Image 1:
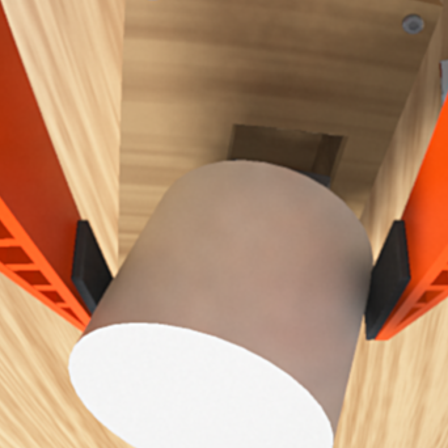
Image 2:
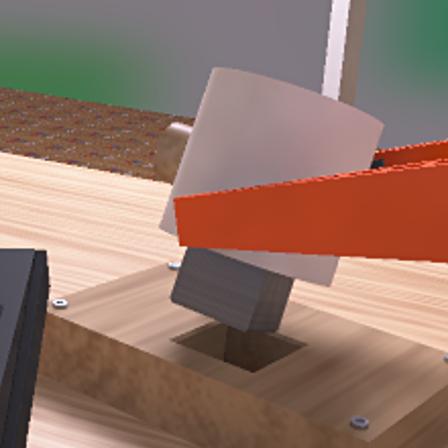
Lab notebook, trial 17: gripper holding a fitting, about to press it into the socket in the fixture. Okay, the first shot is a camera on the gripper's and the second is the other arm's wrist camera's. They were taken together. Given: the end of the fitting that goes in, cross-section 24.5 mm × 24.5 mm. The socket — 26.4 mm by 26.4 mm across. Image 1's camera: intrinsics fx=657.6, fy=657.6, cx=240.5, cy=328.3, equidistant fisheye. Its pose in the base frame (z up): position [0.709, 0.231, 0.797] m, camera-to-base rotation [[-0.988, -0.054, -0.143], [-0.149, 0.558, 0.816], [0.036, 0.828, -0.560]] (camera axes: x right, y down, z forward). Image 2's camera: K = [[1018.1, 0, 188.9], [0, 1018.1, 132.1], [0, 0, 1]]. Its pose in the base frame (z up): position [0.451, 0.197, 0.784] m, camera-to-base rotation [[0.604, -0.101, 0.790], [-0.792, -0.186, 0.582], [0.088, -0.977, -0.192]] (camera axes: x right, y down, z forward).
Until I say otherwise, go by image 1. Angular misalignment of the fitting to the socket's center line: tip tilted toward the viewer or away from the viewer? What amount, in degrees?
away, 8 degrees
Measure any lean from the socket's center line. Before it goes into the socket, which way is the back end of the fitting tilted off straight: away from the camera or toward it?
The back end is tilted 8° toward the camera.
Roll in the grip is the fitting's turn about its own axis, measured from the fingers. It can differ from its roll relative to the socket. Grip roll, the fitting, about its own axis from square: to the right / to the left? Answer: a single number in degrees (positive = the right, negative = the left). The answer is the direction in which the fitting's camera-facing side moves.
0
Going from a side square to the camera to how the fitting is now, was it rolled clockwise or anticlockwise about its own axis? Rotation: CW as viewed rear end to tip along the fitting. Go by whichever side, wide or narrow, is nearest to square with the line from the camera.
anticlockwise
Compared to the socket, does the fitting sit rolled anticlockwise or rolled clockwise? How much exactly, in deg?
anticlockwise, 9 degrees
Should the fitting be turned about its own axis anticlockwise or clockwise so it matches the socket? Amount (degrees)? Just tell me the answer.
clockwise, 9 degrees
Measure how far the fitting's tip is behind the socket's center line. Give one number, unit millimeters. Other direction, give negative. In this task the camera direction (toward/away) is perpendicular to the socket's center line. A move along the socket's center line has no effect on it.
5.6
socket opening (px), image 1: (280, 172)
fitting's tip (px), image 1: (280, 204)
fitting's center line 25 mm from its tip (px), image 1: (253, 270)
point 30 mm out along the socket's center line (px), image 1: (290, 263)
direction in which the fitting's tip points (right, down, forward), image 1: [0.28, -0.73, 0.62]
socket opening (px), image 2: (239, 342)
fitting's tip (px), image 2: (223, 317)
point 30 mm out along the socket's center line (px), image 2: (250, 239)
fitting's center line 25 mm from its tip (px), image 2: (252, 233)
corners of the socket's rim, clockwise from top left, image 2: (173, 340), (228, 316), (304, 344), (252, 370)
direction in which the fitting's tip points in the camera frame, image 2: [-0.32, 0.95, -0.05]
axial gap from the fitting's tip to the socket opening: 5.6 mm
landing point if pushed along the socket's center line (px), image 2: (221, 336)
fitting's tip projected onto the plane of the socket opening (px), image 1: (278, 188)
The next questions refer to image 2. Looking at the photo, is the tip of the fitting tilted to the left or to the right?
To the left.
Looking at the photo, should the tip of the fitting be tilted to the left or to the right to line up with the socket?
To the right.
